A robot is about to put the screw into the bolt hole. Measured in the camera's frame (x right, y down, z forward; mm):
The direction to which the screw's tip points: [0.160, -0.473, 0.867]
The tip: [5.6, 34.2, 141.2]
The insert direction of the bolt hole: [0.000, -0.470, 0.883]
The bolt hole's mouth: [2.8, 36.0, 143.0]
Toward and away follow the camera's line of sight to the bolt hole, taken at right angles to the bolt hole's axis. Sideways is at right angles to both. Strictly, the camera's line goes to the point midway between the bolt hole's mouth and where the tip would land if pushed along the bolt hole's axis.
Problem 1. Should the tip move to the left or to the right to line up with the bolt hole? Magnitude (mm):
Left, 2.9 mm
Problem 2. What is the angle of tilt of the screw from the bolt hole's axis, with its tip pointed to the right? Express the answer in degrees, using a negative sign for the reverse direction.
9
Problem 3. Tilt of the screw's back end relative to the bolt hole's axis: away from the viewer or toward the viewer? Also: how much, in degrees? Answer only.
0°
